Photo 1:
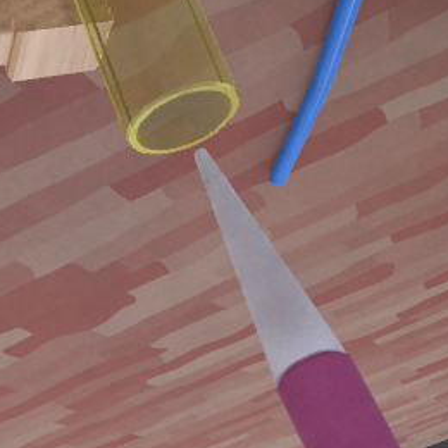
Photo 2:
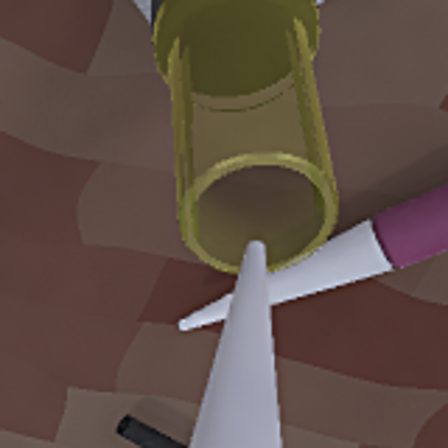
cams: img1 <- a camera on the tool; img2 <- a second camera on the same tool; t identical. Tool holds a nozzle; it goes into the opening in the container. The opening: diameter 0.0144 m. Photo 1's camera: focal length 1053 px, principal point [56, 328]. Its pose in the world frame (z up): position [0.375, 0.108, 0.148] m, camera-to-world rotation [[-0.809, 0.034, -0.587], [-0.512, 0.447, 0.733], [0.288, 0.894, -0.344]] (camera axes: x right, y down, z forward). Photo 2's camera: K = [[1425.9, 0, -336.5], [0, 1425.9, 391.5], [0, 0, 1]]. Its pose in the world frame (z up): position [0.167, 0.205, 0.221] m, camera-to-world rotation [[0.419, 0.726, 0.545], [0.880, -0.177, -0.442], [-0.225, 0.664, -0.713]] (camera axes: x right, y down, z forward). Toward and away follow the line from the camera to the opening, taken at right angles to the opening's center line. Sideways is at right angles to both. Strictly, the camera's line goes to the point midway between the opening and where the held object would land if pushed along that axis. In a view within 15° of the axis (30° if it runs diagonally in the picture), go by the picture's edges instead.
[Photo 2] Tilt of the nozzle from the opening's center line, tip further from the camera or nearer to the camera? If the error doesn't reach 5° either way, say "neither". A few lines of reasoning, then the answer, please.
Tip at [255, 247]
20 mm back along its center line: [243, 371]
If it were straight, that would be at [269, 362]
The difference has a component of 7.1 px further from the camera
At about 7.31 px/mm, that's 7.1 / 7.31 = 1.0 mm
Its rear end leans asin(1.0 / 20) = 3° that way, so its tip points nearer to the camera
Answer: neither
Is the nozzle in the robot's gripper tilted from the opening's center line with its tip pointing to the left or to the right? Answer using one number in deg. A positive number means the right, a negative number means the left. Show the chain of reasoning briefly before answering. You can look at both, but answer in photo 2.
Tip at [255, 247]
20 mm back along its center line: [243, 371]
If it were straight, that would be at [269, 362]
The difference has a component of 27.1 px to the left
At about 10.47 px/mm, that's 27.1 / 10.47 = 2.6 mm
Its rear end leans asin(2.6 / 20) = 7° that way, so its tip points to the right
Answer: +7
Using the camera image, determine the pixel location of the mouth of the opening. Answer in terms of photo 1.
[183, 121]
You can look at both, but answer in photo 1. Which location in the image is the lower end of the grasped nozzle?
[199, 152]
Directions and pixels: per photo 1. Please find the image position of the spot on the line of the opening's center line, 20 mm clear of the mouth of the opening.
[231, 242]
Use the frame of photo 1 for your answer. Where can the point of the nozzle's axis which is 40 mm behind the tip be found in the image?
[324, 395]
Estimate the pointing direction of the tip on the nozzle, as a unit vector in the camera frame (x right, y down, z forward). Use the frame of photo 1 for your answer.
[-0.32, -0.83, 0.46]
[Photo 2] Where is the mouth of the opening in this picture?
[257, 217]
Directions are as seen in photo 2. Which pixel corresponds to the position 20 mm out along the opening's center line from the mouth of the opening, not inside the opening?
[271, 327]
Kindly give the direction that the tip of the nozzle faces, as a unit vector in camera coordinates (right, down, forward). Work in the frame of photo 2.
[0.32, -0.71, 0.63]
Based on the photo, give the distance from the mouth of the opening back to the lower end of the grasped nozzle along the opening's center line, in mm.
5.7 mm
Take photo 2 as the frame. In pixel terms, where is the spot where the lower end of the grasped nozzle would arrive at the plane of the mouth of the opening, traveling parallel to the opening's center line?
[252, 218]
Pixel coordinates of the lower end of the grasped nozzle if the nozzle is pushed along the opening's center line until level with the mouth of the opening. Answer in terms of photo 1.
[186, 119]
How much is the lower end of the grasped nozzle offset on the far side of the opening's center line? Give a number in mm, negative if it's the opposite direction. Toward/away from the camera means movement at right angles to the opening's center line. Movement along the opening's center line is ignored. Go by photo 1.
-0.3
